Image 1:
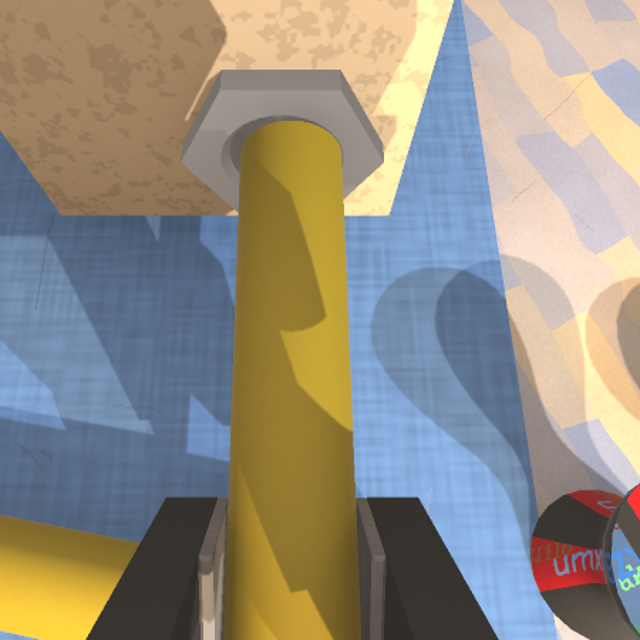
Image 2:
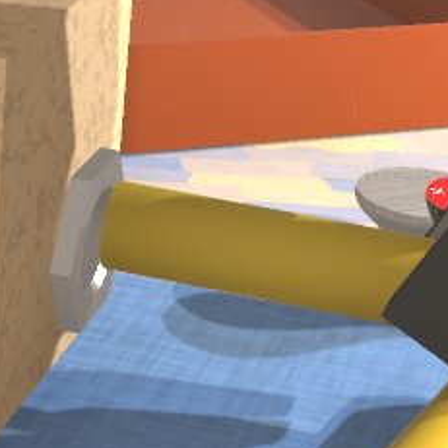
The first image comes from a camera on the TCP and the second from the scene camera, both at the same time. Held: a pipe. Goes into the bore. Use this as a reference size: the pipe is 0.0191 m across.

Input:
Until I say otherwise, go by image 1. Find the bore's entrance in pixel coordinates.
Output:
[282, 162]
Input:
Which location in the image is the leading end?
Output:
[291, 158]
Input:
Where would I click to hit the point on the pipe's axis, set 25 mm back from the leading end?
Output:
[291, 278]
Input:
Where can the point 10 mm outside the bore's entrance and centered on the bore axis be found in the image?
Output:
[282, 205]
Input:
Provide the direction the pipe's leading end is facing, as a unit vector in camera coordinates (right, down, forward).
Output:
[0.00, -0.95, 0.32]
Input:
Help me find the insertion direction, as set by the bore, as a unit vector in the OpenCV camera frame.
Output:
[0.00, -0.95, 0.32]
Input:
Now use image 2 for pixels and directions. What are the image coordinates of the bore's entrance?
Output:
[99, 241]
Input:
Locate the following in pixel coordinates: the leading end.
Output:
[113, 224]
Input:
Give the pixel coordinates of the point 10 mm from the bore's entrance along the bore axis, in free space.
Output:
[144, 250]
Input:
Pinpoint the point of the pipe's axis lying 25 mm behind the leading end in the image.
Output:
[227, 246]
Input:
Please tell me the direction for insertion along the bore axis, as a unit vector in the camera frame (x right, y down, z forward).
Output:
[-0.96, -0.18, 0.22]
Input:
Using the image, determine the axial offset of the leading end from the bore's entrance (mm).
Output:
2.3 mm
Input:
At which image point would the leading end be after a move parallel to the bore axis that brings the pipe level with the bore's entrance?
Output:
[103, 222]
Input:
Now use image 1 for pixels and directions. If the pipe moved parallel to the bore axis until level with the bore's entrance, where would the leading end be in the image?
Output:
[291, 148]
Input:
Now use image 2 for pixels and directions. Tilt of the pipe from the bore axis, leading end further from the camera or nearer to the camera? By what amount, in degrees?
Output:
0°
